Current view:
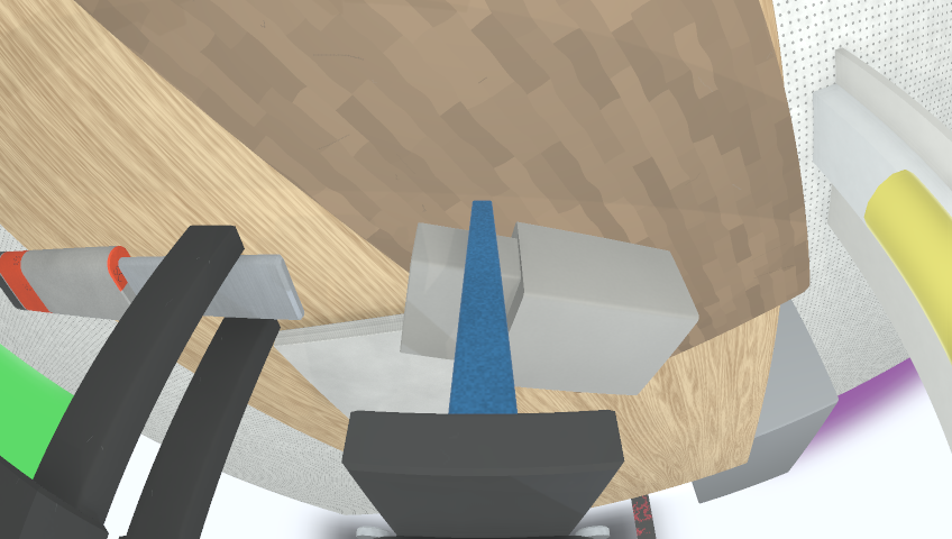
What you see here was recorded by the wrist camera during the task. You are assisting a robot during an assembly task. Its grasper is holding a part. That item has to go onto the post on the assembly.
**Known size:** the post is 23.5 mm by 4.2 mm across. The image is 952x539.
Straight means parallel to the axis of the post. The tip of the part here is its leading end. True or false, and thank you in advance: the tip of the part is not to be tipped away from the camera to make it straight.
False
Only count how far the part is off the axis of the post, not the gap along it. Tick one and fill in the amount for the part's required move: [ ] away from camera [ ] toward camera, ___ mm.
Away from camera, 2.4 mm
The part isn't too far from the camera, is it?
No, it isn't.
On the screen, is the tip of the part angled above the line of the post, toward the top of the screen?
Yes
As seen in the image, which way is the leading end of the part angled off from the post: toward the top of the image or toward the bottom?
top
